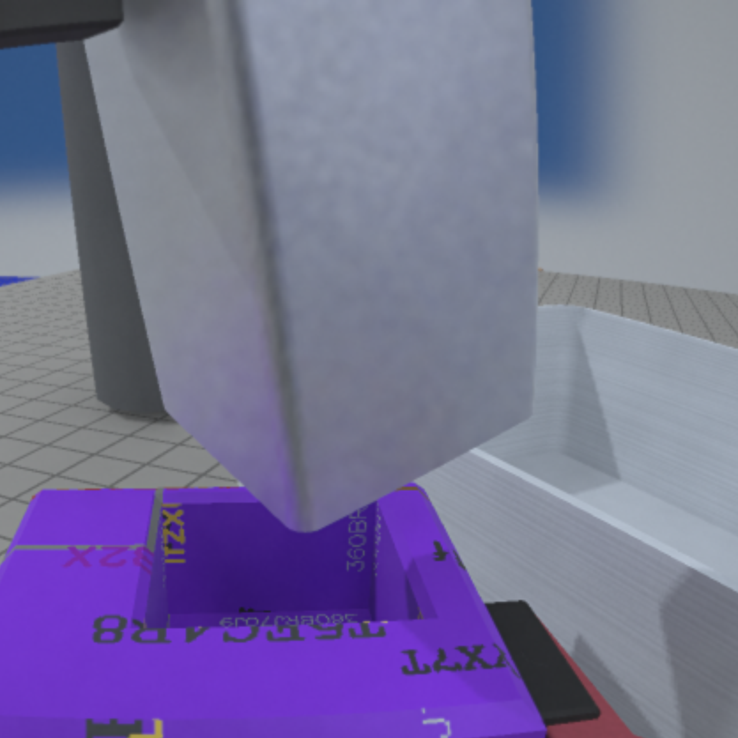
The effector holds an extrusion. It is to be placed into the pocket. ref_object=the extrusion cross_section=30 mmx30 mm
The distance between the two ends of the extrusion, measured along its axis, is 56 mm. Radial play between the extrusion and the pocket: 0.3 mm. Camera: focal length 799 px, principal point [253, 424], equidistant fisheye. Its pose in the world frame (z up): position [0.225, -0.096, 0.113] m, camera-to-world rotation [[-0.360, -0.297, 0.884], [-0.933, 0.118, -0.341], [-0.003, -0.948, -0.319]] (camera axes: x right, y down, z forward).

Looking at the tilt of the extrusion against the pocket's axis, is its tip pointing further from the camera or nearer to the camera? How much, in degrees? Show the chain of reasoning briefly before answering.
If it were straight, the extrusion would be seen about 70° from end-on
It's seen about 58° from end-on
Its rear end leans 70 - 58 = 12° nearer to the camera, so its tip points further from the camera
Final answer: 12° further
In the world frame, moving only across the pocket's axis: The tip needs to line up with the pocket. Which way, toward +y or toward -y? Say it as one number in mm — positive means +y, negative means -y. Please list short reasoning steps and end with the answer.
Move to the right ≈ -7.1 mm, along [-0.43, -0.90, 0.00]
Move further from the camera ≈ 5.5 mm, along [0.90, -0.43, 0.04]
y: -7.1 × -0.9 + 5.5 × -0.43 = 4.0 mm
Final answer: 4.0
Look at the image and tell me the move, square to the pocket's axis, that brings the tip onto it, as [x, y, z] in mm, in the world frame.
[8.0, 4.0, 0.2]
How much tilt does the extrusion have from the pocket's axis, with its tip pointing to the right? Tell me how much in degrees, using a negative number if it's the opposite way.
7
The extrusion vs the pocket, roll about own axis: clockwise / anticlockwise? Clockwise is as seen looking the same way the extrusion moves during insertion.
anticlockwise
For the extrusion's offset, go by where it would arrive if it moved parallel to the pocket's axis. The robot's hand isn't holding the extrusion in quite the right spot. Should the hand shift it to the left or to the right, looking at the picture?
It should shift it to the left.
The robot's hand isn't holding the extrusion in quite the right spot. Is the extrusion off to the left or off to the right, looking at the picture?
It's off to the right.
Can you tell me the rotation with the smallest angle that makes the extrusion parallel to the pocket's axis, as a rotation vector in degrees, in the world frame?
[12, 8, 0]
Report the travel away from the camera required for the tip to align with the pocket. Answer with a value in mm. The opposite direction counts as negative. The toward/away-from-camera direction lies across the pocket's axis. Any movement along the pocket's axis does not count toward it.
5.5
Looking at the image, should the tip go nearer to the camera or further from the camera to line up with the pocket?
further
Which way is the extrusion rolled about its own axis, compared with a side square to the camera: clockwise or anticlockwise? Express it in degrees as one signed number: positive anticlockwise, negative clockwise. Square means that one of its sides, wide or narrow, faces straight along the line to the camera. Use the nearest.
32
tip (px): [341, 406]
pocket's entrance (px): [276, 548]
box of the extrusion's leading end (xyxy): [158, 318, 542, 539]
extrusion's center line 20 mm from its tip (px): [322, 228]
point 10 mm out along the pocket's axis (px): [277, 474]
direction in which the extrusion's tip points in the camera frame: [0.14, 0.83, 0.53]
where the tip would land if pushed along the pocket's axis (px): [334, 573]
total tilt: 14°
